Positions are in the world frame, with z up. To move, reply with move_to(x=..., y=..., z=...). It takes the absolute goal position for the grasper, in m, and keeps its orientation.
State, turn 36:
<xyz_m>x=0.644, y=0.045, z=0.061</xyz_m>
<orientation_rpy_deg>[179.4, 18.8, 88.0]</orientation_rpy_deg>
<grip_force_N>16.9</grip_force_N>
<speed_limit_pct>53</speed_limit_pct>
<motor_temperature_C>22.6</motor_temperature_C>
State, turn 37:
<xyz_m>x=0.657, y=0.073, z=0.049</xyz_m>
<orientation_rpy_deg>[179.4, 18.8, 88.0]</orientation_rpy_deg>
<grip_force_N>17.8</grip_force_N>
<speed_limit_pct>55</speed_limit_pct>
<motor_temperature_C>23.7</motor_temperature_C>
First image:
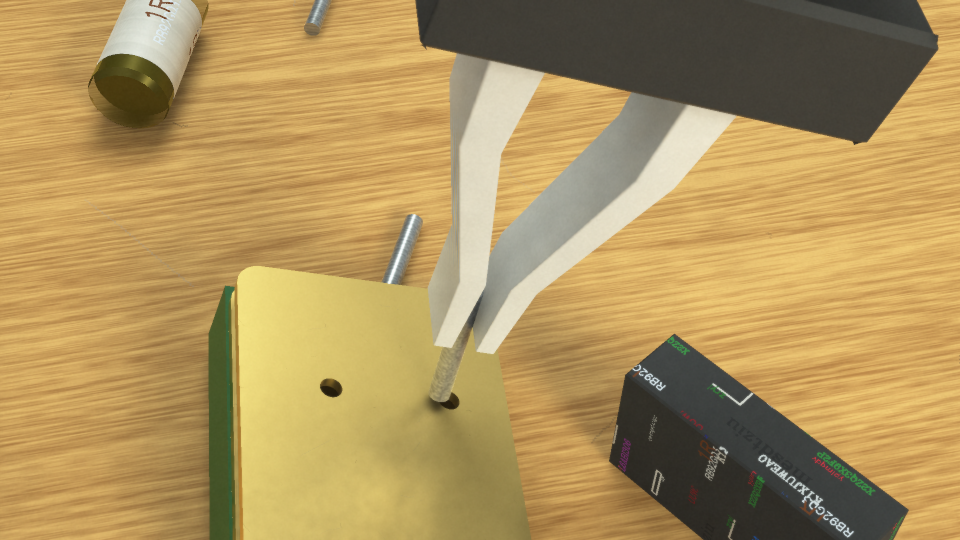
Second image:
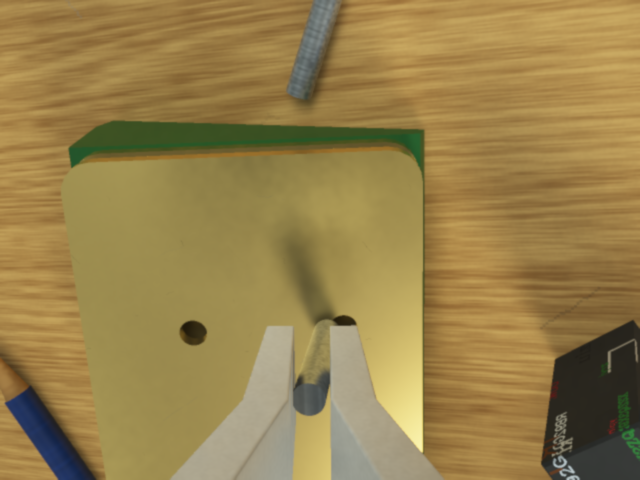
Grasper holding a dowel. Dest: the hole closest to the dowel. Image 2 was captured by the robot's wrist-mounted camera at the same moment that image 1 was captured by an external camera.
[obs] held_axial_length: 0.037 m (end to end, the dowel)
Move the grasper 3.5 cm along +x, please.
move_to(x=0.692, y=0.073, z=0.049)
